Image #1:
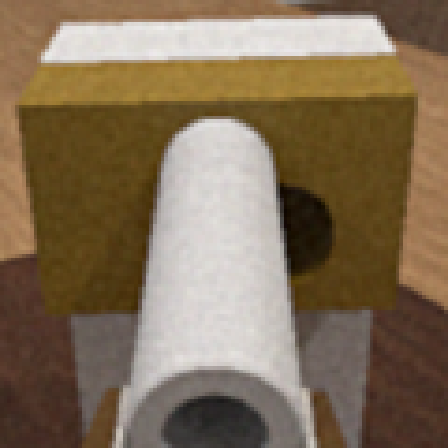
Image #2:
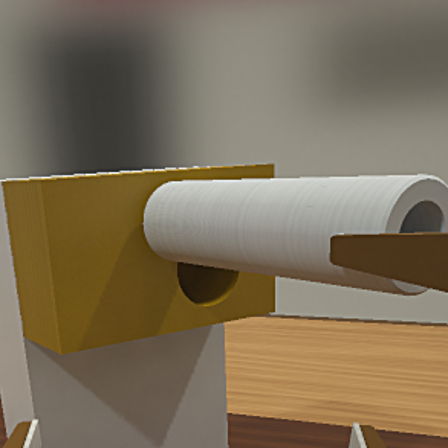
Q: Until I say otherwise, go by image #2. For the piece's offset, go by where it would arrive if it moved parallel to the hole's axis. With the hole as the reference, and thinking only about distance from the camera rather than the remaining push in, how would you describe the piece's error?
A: Closer to the camera than the target
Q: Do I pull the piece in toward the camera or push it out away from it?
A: Push it out away from the camera, 15.8 mm.
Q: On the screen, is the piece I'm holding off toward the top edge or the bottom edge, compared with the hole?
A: top
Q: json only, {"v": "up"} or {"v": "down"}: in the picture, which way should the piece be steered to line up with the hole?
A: {"v": "down"}
